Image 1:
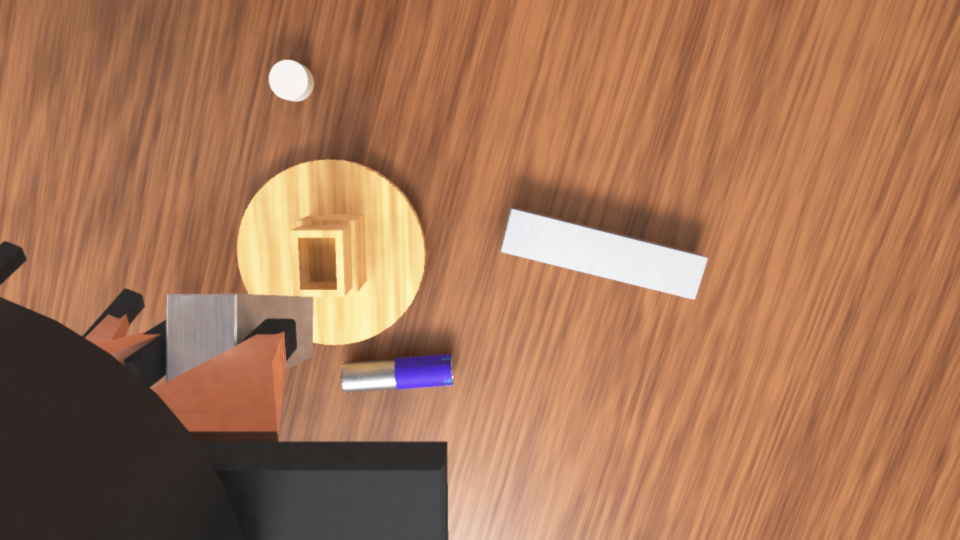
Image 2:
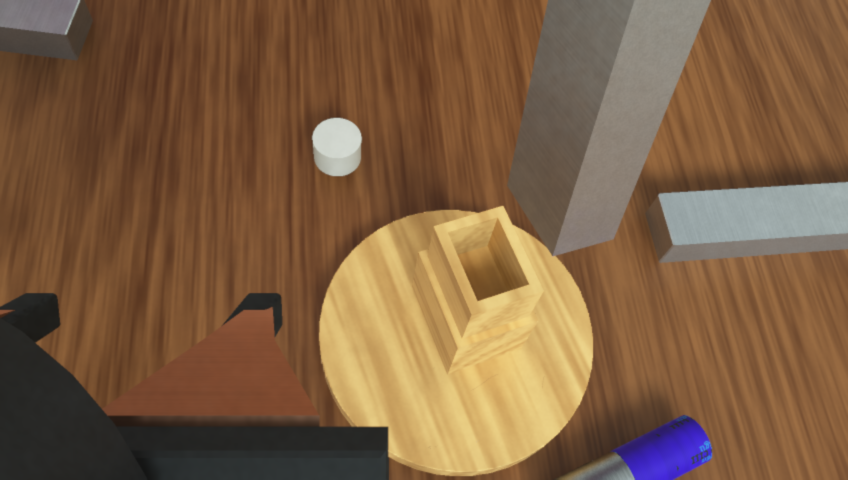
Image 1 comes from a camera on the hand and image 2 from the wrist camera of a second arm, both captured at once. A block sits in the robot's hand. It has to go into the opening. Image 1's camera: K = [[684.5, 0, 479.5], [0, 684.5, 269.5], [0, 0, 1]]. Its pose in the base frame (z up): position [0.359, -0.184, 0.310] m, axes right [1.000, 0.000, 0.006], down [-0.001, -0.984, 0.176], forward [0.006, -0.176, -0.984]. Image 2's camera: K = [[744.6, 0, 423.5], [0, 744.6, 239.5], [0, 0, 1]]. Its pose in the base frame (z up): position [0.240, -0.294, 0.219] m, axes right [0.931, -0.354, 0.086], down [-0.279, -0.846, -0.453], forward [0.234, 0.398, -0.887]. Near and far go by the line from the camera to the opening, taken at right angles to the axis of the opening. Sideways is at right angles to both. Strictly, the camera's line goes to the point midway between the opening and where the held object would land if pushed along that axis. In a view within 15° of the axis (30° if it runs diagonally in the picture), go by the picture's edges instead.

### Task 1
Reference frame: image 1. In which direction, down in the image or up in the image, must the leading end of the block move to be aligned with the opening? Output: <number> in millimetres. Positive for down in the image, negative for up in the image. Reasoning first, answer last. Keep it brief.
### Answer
Leading end at (292, 326), opening at (317, 263)
Gap along the axis ≈ 45.1 mm
Pushed straight in, it lands at (323, 296)
Its miss has a component of 33.0 px down in the image
Scale that way ≈ 2.54 px/mm
Offset = 33.0 / 2.54 = 13.0 mm
Answer: -13.0
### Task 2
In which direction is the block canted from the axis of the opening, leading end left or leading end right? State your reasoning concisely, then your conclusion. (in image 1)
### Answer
Leading end at (292, 326)
50 mm back along its center line: (253, 334)
If it were straight, that would be at (240, 378)
The difference has a component of 13.8 px right
At about 3.99 px/mm, that's 13.8 / 3.99 = 3.5 mm
Its rear end leans asin(3.5 / 50) = 4° that way, so its leading end points left
Answer: Left
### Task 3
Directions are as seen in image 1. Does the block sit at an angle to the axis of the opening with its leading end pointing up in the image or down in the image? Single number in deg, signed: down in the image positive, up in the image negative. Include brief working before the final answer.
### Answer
Leading end at (292, 326)
50 mm back along its center line: (253, 334)
If it were straight, that would be at (240, 378)
The difference has a component of 42.3 px up in the image
At about 3.84 px/mm, that's 42.3 / 3.84 = 11.0 mm
Its rear end leans asin(11.0 / 50) = 13° that way, so its leading end points down in the image
Answer: +13
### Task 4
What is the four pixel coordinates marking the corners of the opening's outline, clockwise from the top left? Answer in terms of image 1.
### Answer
(297, 237), (335, 237), (337, 289), (300, 289)
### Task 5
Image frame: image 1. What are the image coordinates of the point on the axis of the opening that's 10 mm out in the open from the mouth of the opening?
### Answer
(311, 268)
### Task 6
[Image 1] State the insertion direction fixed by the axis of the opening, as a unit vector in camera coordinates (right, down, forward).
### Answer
[-0.01, -0.18, 0.98]
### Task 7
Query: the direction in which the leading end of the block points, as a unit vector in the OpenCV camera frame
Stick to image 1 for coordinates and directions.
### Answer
[-0.08, 0.05, 1.00]
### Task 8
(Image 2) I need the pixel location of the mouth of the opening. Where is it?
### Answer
(487, 258)
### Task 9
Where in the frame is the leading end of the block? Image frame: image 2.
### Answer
(558, 213)
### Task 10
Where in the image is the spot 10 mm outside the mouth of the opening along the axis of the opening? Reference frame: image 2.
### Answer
(494, 240)
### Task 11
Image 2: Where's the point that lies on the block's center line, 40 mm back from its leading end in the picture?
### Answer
(612, 39)
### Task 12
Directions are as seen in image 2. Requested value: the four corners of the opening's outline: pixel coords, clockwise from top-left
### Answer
(447, 232), (497, 217), (529, 284), (477, 301)
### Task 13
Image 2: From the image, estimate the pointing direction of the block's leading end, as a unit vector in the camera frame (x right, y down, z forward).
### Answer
[-0.07, 0.65, 0.76]
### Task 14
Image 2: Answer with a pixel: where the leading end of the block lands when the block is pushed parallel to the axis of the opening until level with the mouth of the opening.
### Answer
(514, 300)
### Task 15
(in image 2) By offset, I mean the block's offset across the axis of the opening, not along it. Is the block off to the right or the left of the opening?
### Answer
It's off to the right.
